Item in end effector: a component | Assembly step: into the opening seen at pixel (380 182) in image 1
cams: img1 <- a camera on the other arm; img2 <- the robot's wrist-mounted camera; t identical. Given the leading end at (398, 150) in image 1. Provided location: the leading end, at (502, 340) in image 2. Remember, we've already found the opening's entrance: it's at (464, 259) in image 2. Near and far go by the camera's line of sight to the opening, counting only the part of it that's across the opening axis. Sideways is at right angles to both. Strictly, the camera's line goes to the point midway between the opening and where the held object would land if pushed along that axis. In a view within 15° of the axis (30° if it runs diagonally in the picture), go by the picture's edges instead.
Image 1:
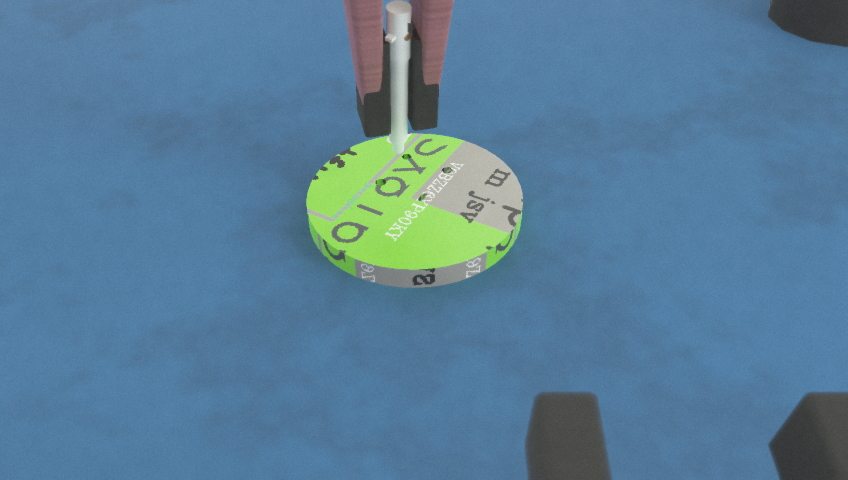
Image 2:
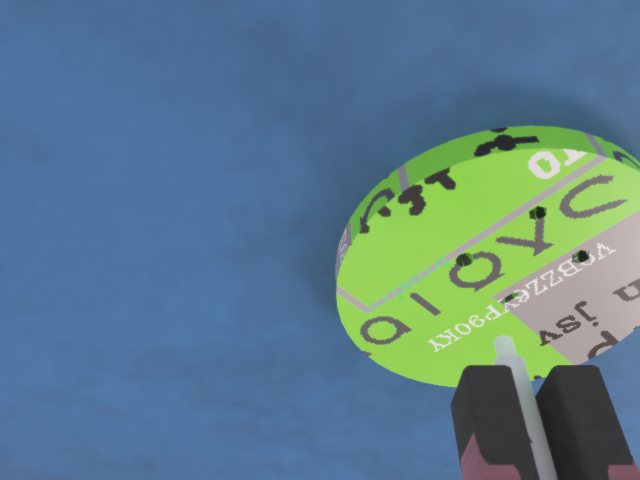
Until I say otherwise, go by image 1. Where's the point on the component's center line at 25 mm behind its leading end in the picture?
(398, 88)
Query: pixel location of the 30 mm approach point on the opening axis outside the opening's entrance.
(376, 107)
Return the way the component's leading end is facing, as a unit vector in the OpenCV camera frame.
[-0.03, 0.66, 0.75]
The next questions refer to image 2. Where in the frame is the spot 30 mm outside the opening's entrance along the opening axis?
(498, 379)
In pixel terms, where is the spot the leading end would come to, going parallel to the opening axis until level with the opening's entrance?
(484, 280)
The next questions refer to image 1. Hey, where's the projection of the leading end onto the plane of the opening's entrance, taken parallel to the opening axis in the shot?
(399, 190)
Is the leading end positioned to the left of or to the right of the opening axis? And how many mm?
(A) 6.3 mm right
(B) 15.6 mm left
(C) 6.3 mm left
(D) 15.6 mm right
A
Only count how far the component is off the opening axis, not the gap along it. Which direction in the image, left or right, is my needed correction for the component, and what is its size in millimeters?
Left, 6.3 mm
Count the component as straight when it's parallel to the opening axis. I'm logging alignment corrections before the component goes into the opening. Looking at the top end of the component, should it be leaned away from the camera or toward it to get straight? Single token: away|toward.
away
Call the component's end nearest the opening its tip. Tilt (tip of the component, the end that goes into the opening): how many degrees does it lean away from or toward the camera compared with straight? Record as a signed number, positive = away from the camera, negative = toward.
6°
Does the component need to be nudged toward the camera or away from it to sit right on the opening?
Away from it
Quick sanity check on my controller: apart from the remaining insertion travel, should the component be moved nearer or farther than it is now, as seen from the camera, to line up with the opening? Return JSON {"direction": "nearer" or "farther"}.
{"direction": "farther"}
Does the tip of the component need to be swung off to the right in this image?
Yes.
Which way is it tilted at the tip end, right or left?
left
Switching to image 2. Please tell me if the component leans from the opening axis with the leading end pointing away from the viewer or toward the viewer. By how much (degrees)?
toward, 6 degrees
